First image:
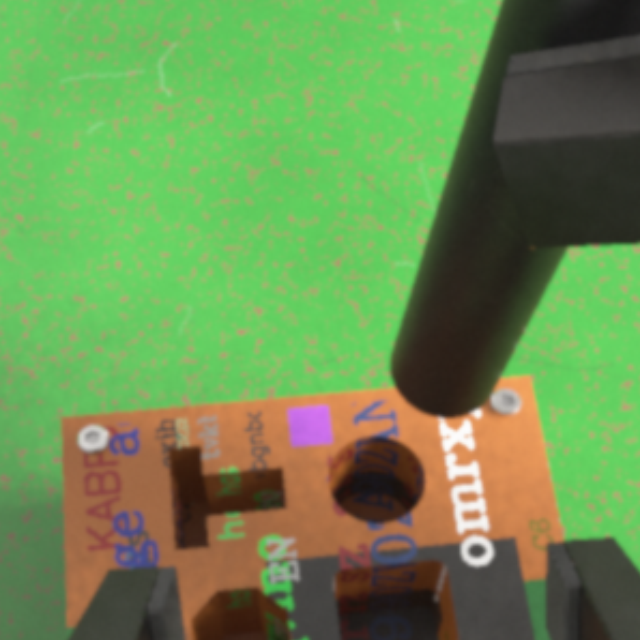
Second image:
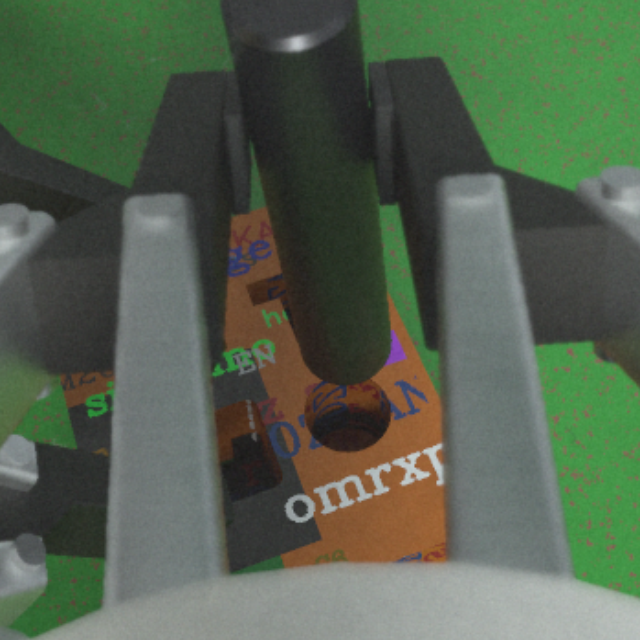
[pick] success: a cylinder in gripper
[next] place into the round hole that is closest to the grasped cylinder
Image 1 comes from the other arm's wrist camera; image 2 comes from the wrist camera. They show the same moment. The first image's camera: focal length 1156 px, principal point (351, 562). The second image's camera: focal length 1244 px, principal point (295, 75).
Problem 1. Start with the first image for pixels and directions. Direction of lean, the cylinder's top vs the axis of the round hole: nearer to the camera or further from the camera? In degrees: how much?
4 deg nearer
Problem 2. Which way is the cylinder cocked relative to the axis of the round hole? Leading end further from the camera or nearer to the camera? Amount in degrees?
4 deg further
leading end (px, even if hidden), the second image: (346, 344)
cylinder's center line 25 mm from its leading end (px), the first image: (482, 276)
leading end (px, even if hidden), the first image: (442, 372)
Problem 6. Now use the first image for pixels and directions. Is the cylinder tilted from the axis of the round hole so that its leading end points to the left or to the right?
left
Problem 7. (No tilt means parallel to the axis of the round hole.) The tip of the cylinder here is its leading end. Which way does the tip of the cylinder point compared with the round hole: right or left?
Left
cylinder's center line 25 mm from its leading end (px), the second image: (334, 272)
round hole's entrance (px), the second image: (347, 411)
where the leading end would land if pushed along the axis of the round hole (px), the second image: (350, 448)
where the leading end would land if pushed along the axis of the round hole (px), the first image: (420, 486)
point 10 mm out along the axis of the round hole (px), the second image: (346, 385)
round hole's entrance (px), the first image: (376, 479)
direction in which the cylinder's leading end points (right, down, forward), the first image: [-0.12, 0.31, 0.94]
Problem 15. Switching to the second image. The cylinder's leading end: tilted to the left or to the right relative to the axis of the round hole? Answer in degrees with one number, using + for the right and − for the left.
3
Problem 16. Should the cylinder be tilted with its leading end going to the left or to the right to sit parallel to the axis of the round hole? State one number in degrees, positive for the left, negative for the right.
3
